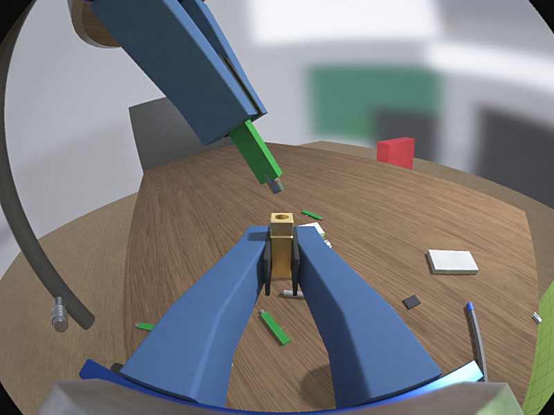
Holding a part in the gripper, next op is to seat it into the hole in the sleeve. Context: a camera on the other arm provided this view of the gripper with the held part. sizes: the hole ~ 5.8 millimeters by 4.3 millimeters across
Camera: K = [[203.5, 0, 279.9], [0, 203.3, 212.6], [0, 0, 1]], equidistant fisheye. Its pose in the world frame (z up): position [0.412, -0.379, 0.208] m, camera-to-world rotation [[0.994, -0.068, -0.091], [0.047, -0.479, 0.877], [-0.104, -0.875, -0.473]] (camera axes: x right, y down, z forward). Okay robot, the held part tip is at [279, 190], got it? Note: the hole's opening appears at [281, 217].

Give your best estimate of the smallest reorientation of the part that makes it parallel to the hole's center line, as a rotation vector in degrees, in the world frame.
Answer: [1, 30, -1]
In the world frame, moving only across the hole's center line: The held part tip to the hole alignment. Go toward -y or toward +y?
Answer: -y
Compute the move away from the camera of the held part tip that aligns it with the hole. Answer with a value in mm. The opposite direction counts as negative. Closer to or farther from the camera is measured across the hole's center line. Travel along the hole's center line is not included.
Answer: -2.8
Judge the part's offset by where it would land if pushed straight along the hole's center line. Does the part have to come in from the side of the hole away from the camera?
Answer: Yes
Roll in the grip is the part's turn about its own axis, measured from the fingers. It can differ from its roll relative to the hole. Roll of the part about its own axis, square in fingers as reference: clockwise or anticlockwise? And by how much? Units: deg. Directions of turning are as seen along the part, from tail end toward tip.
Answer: Unclear from this view: somewhere between 31 degrees clockwise and 3 degrees anticlockwise. A closer look or another angle would help.
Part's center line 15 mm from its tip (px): [258, 158]
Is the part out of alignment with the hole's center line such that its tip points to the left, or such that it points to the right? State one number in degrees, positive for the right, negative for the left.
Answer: +30
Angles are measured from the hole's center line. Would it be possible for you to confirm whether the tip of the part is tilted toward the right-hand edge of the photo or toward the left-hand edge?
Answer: It is tilted toward the right-hand edge.
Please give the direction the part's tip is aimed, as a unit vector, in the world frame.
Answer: [0.41, -0.03, -0.91]
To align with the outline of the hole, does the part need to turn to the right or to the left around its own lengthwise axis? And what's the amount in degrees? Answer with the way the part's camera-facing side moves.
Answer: Unclear from this view: somewhere between 12 degrees right and 45 degrees right. I'd look again from closer, or from another side.
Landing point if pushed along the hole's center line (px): [279, 213]
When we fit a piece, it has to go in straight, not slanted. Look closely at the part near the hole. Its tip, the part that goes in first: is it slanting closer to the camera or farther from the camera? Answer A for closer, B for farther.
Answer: A
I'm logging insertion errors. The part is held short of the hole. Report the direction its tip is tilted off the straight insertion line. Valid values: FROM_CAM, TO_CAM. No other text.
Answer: TO_CAM
